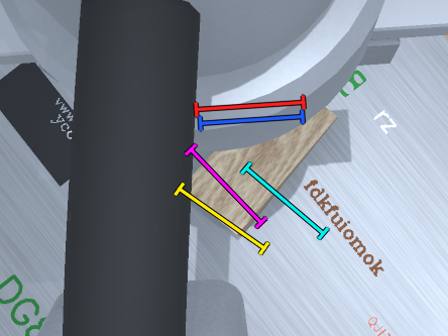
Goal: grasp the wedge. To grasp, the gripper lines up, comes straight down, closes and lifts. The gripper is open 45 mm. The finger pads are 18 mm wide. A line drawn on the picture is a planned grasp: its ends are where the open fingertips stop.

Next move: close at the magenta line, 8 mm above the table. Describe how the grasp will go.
It's held firmly, and lifts cleanly.
